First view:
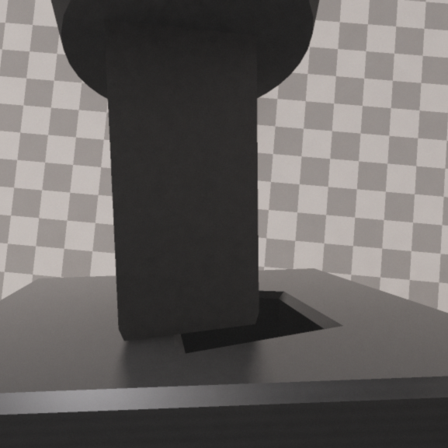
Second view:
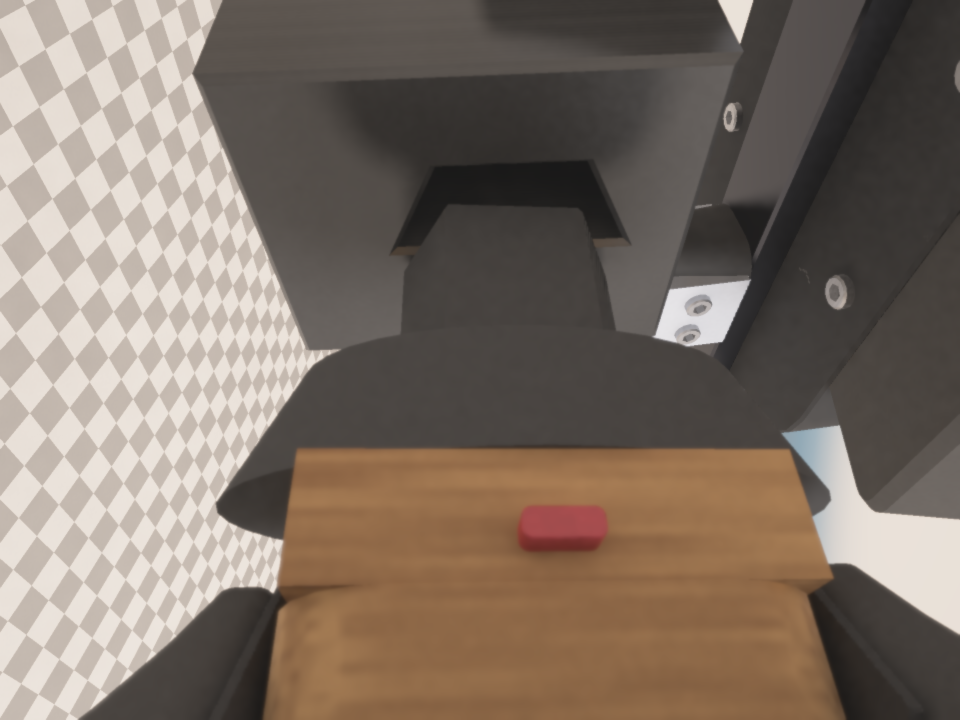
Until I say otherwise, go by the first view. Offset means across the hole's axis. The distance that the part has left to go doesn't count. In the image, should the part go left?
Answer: No
